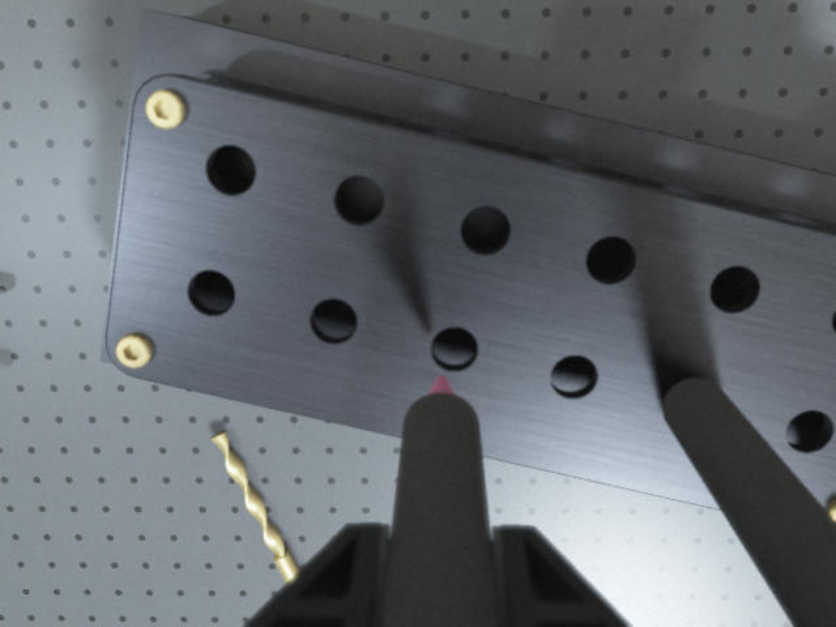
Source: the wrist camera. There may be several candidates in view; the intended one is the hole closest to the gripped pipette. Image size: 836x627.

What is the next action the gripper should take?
Shift the gripped pipette 2.1 mm right and 2.8 mm towards the camera. Then push it straight in.
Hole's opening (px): (454, 349)
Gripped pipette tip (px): (441, 379)
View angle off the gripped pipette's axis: 22°
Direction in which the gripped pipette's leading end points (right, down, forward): [0.03, -0.29, 0.96]
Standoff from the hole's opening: 6.5 mm
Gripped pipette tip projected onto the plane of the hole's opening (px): (441, 365)
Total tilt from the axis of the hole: 0°
